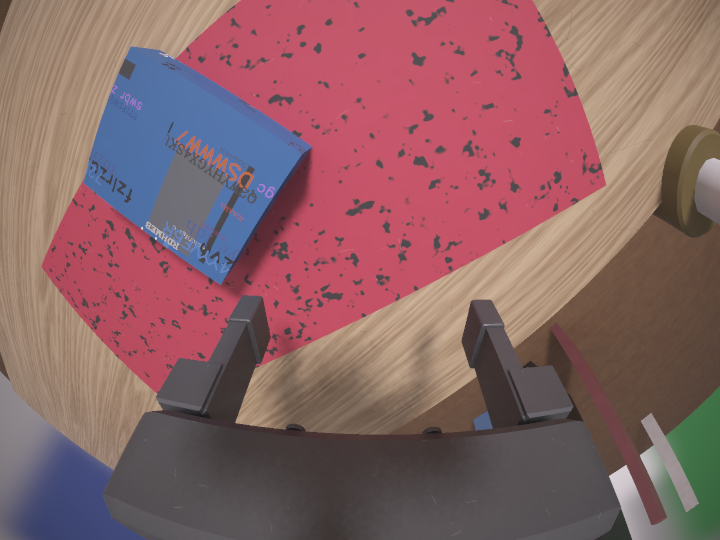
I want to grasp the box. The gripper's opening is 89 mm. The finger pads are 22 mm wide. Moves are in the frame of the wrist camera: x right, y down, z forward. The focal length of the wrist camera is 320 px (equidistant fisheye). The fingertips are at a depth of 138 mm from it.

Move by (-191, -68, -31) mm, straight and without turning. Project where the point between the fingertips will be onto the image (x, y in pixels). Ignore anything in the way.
(27, 189)

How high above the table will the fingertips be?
65 mm

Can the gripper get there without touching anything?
Yes

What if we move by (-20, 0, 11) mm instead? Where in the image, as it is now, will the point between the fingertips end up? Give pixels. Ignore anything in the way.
(323, 317)

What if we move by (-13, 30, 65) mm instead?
(343, 350)

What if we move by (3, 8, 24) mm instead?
(371, 330)
